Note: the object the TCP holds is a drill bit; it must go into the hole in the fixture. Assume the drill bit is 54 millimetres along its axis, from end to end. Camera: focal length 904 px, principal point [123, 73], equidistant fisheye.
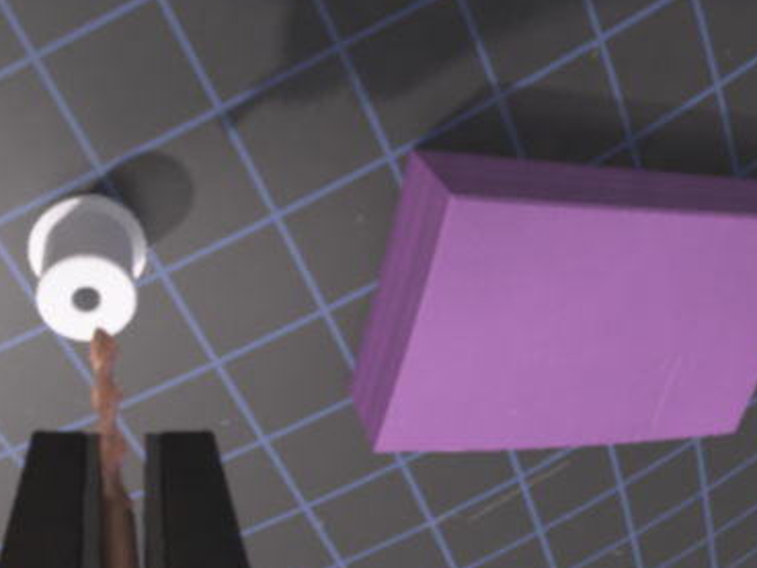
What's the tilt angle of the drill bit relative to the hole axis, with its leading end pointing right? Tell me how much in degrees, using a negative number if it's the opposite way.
-2
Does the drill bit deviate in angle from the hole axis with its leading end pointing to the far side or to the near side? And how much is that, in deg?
3° to the near side
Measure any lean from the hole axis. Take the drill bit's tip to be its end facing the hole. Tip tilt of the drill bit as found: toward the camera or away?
As found, the tip is tilted 3° toward the camera.
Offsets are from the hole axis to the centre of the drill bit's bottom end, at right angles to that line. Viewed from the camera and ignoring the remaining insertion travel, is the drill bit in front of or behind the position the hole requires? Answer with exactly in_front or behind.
in_front
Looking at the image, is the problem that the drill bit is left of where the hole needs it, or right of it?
It's right of it.
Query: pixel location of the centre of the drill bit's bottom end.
[104, 336]
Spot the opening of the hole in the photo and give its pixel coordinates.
[86, 300]
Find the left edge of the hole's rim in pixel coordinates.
[71, 299]
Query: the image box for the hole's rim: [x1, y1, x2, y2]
[71, 287, 101, 312]
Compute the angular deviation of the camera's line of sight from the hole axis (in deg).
30
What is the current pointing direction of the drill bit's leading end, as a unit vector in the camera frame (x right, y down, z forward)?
[-0.06, -0.32, 0.94]
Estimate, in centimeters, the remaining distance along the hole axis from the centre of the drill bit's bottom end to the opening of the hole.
1.4 cm
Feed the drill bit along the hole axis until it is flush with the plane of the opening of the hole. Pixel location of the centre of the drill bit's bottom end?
[103, 281]
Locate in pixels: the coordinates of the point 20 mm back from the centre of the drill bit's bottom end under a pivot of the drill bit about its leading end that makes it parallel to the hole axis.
[105, 441]
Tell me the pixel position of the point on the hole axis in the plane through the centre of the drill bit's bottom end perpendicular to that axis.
[85, 356]
